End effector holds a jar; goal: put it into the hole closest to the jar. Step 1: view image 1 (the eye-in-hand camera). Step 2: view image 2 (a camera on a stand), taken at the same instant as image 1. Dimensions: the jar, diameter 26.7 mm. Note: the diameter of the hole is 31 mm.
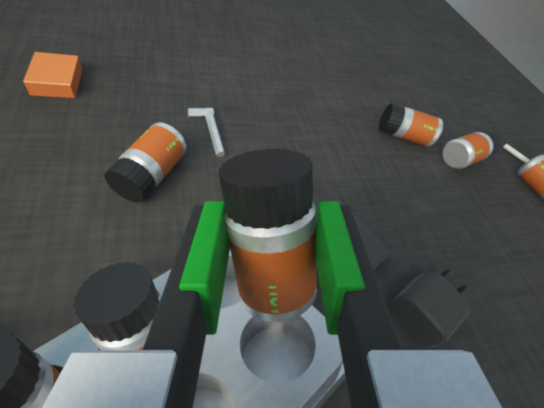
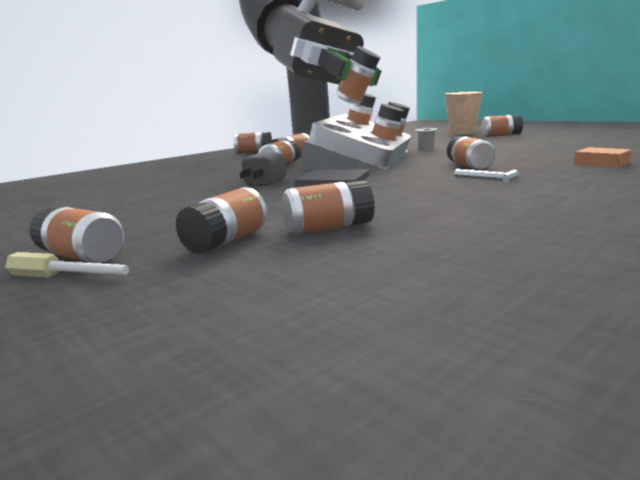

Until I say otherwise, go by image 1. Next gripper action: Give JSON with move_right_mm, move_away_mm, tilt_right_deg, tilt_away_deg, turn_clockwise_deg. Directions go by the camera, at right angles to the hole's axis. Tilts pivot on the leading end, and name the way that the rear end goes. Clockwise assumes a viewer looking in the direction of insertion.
{"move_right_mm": 0.3, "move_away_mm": -2.7, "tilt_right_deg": 5, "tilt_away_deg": -9, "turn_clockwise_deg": 0}
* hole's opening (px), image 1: [277, 341]
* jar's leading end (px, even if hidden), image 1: [278, 293]
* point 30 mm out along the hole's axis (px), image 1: [278, 300]
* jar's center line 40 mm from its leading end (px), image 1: [268, 194]
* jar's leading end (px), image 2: [347, 99]
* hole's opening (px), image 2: [337, 128]
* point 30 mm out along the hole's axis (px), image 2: [345, 99]
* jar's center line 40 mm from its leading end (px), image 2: [364, 61]
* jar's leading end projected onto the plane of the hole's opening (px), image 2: [338, 128]
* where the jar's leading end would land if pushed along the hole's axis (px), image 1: [277, 335]
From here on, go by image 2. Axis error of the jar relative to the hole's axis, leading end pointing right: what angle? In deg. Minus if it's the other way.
-9.1
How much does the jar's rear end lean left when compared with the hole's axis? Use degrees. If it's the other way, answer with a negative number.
-9.1
